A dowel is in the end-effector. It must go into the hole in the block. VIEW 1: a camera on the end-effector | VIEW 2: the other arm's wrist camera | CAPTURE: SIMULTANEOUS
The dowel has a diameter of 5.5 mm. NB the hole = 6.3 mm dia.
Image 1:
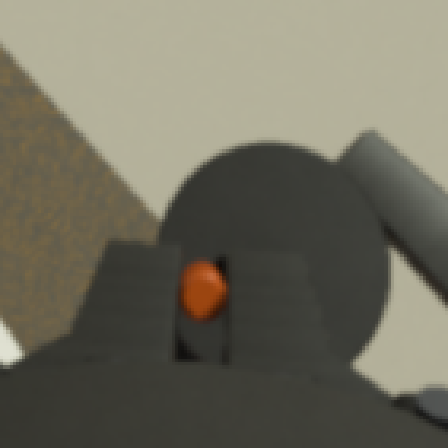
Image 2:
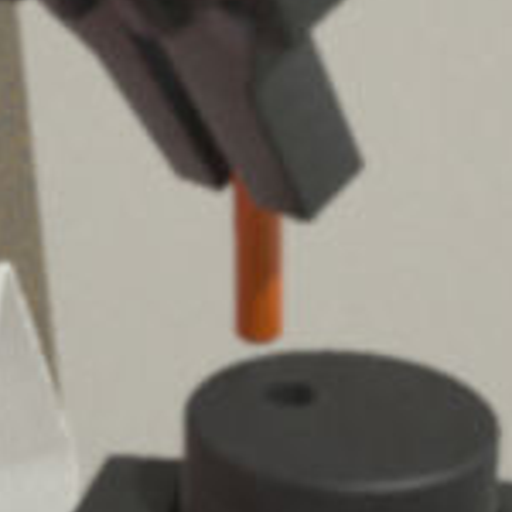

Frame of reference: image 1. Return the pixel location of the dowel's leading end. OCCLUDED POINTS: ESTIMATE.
(200, 282)

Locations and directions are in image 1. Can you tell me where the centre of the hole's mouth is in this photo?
(232, 276)

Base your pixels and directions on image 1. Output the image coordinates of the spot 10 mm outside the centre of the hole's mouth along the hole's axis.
(234, 274)

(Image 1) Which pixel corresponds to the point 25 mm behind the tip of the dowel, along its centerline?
(202, 295)

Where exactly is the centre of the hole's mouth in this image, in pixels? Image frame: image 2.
(290, 393)

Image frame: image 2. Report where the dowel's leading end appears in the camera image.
(258, 337)

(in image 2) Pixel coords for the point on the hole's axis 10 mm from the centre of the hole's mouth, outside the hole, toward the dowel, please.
(295, 306)

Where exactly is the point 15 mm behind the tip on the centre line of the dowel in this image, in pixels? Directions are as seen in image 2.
(257, 209)

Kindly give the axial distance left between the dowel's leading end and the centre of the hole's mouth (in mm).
5.4 mm

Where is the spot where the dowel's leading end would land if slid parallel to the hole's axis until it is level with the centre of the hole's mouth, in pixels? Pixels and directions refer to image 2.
(256, 383)

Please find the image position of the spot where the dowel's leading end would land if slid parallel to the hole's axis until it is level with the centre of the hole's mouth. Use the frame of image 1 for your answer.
(200, 283)

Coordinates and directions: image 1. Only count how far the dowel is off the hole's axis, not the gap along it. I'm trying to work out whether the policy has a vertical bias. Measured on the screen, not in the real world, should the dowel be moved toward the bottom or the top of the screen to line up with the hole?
Top

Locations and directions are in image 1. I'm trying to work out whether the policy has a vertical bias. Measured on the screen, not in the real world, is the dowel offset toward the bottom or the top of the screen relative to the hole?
Bottom

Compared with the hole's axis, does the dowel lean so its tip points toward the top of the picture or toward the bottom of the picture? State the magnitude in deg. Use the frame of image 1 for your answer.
up, 4°

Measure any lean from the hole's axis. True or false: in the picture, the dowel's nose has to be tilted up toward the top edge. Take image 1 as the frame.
False

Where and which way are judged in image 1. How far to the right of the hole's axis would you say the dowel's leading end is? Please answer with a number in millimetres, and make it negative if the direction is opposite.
-4.5

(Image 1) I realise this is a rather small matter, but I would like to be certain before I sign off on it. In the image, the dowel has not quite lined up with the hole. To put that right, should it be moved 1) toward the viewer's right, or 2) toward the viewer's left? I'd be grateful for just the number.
1

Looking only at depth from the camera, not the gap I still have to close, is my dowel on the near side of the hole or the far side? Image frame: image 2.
It's on the far side.

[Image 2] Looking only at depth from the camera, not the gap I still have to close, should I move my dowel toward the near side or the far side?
Toward the near side.
